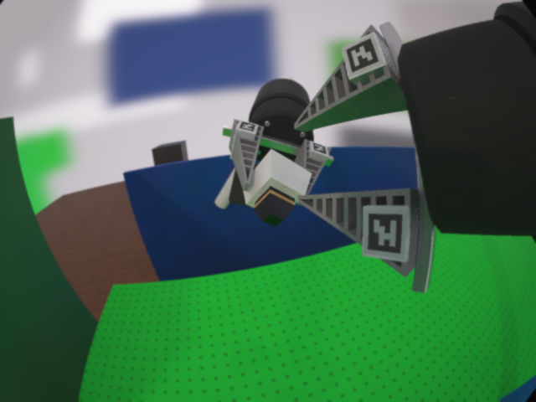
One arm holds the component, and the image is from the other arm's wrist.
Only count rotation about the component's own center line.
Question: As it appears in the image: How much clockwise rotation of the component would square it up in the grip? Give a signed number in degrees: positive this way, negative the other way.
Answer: -18
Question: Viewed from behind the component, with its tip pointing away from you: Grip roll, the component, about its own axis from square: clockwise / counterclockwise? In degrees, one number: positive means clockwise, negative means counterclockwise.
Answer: -18
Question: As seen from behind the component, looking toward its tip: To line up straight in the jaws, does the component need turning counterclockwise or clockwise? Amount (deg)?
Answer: Clockwise, 18°
